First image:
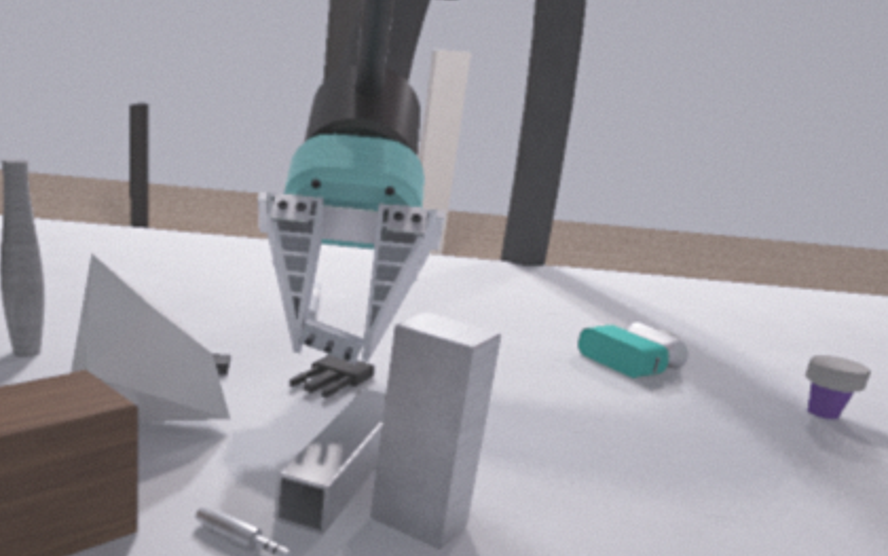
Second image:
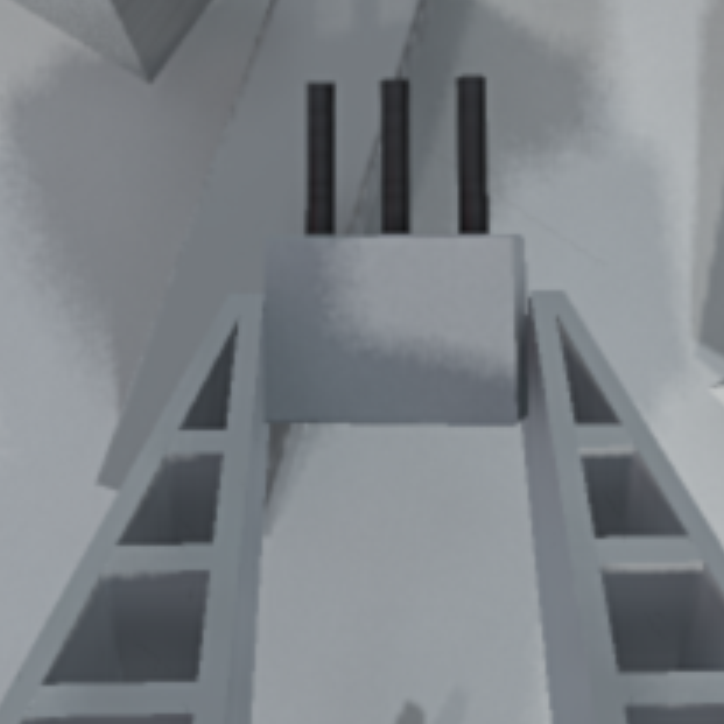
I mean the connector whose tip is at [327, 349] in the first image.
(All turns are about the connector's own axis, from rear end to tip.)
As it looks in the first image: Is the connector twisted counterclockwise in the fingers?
No
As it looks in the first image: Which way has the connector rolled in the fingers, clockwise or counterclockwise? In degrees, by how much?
Clockwise, 14°
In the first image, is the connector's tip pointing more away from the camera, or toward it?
Toward
